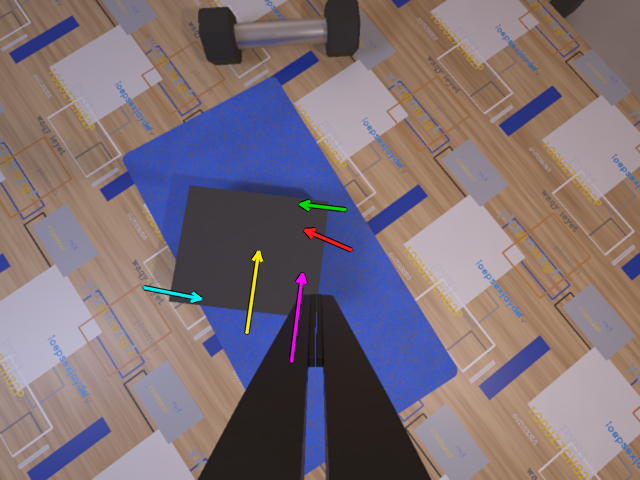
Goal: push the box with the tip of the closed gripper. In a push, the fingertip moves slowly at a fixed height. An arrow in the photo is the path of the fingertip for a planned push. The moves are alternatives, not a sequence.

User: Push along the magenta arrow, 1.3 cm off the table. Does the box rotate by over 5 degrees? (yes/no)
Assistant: yes

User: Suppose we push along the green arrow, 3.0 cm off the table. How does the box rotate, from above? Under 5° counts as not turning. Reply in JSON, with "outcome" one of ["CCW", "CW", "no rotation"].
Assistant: {"outcome": "CCW"}
